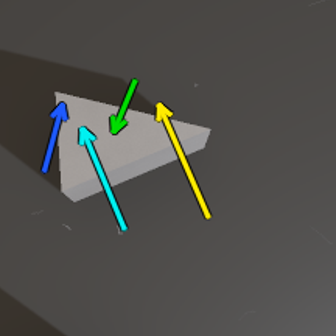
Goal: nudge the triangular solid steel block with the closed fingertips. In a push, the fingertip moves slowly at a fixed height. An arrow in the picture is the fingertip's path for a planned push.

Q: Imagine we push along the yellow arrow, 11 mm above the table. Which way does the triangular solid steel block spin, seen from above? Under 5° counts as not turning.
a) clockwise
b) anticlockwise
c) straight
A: b
